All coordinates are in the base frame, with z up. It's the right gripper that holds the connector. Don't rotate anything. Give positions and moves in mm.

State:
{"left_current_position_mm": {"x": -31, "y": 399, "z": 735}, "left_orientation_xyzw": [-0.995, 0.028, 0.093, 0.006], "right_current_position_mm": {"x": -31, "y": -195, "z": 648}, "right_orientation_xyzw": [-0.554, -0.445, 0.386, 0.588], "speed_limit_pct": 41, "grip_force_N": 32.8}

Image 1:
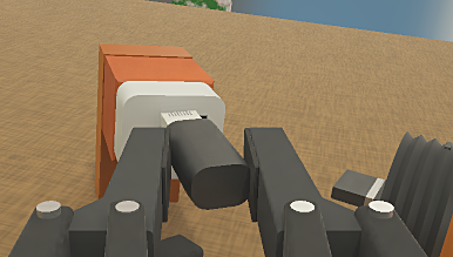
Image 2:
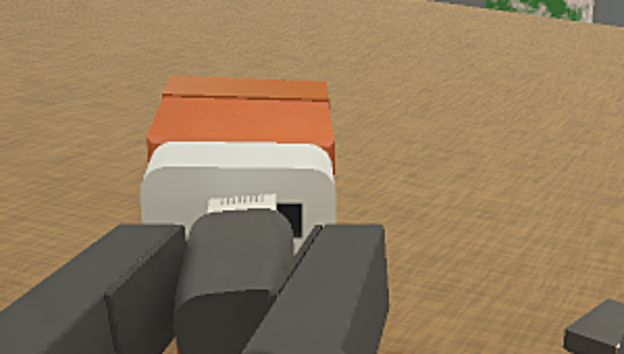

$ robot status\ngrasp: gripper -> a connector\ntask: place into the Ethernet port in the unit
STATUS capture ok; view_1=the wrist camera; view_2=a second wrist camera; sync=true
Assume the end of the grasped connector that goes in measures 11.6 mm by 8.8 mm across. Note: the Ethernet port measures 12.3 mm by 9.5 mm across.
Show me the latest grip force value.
32.8 N
